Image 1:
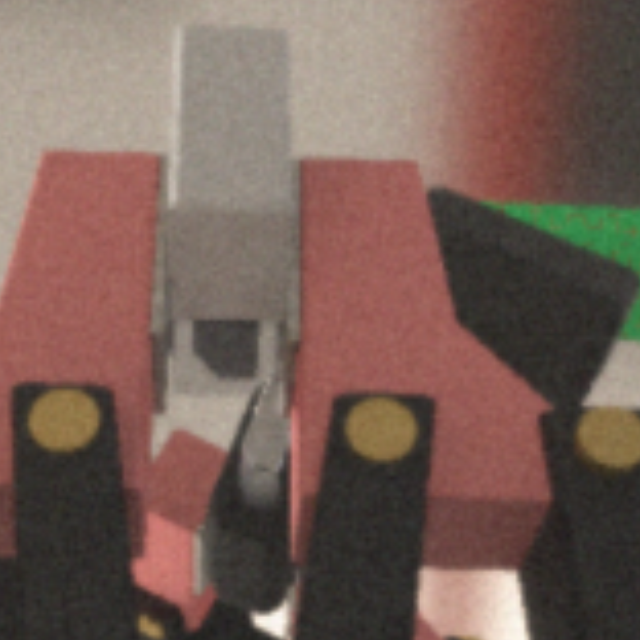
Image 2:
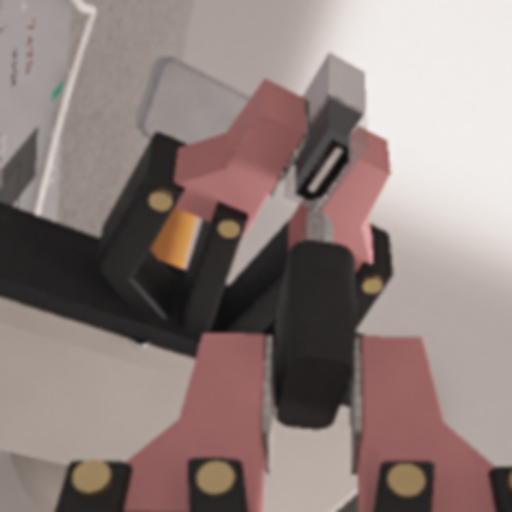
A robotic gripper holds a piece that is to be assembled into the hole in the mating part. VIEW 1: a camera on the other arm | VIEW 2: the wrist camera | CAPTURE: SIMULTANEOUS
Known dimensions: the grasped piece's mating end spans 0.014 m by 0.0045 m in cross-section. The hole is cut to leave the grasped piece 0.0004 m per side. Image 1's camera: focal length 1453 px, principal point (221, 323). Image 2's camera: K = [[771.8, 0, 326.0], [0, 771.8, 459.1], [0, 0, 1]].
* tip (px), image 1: (277, 412)
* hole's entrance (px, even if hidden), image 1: (225, 306)
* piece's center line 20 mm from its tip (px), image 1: (269, 504)
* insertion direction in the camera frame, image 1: [0.01, -0.58, -0.82]
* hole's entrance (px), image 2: (324, 173)
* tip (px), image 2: (314, 244)
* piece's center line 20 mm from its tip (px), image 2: (313, 339)
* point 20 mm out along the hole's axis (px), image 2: (324, 248)
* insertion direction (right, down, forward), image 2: [0.00, -0.86, 0.51]
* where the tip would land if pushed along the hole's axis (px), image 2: (315, 133)
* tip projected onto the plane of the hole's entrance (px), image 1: (292, 243)
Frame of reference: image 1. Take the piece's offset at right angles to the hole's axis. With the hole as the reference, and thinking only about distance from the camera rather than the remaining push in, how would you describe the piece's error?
Further from the camera than the target
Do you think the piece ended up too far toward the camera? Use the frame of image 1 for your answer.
No
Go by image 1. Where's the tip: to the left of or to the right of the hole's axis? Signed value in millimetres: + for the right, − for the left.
5.5
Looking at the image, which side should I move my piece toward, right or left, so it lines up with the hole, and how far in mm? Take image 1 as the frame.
Left, 5.5 mm
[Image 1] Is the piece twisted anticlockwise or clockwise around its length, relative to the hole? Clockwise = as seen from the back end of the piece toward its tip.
anticlockwise
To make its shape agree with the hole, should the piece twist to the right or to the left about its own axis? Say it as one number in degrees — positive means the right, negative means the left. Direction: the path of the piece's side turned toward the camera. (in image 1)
19
